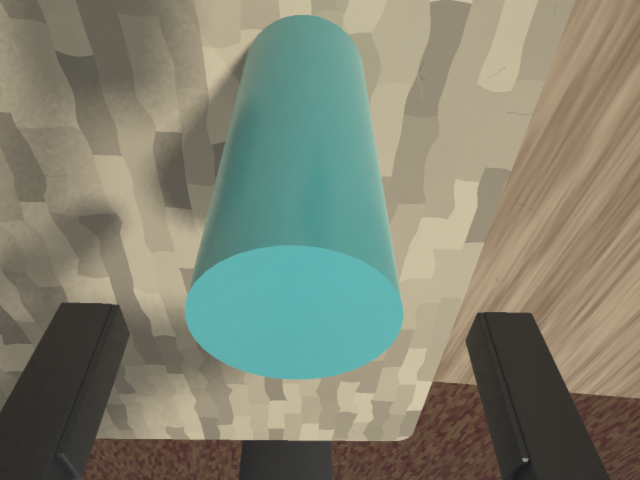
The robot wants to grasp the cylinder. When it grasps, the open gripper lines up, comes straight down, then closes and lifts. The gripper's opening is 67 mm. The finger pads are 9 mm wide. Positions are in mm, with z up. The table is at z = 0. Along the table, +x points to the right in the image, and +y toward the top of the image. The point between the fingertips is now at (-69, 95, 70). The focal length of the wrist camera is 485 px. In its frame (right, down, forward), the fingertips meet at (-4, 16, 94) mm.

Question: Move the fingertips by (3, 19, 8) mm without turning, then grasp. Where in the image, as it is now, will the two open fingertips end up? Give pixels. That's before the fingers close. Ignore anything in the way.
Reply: (99, 284) and (529, 294)

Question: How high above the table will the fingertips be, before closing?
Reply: 78 mm

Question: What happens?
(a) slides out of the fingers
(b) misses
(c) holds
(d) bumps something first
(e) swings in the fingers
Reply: c

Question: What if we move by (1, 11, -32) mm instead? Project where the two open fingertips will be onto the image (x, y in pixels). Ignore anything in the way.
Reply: (155, 172) and (451, 181)

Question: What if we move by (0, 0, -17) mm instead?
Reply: (147, 256) and (453, 264)

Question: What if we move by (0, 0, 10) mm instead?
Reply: (109, 363) and (483, 370)
